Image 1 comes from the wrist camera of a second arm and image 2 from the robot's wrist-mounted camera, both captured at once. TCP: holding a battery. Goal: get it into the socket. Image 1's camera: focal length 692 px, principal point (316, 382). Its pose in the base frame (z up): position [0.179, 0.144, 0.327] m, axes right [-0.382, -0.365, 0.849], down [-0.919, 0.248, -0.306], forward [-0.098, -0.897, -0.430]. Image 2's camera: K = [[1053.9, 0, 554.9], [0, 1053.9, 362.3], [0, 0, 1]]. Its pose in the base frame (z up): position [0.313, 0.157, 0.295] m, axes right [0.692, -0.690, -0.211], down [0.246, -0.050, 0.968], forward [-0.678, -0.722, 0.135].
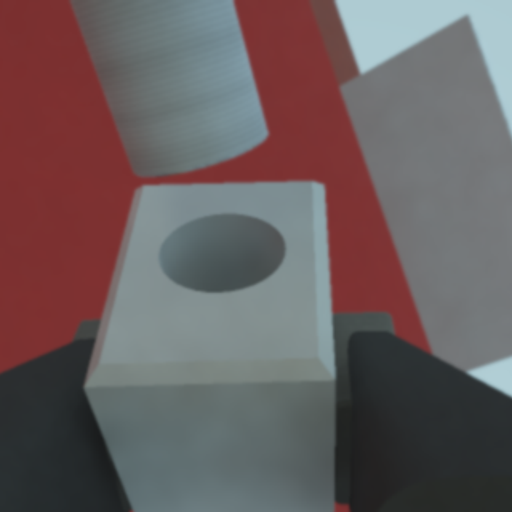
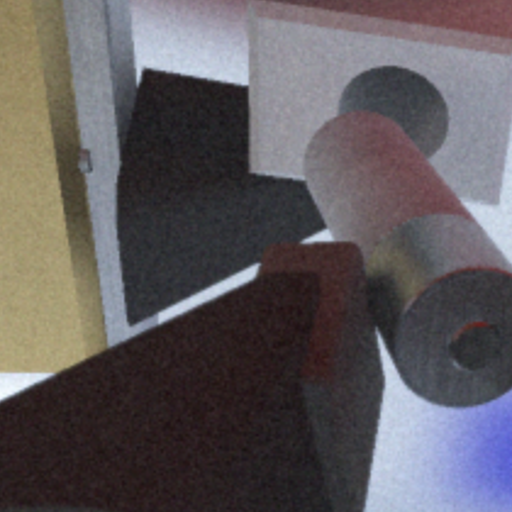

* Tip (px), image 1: (201, 155)
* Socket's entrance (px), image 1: (222, 250)
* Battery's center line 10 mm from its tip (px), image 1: (168, 51)
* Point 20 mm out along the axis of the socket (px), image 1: (199, 88)
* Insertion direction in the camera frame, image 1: [0.01, 0.66, 0.75]
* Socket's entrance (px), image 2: (393, 118)
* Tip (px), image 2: (359, 165)
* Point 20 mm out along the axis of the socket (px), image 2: (377, 193)
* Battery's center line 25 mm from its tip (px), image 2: (406, 237)
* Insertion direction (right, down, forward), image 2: [-0.02, -0.64, 0.77]
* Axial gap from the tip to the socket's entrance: 14.4 mm
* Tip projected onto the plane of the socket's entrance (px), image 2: (372, 113)
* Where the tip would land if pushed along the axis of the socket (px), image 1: (218, 266)

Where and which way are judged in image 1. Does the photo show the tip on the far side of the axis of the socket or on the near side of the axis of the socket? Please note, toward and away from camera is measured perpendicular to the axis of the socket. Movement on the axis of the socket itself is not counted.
Near side

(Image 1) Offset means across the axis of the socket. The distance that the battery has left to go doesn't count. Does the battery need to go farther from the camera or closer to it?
Farther from the camera, by 2.8 mm.

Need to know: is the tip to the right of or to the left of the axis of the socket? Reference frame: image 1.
Left

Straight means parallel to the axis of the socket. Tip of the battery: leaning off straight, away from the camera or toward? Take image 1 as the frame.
Toward
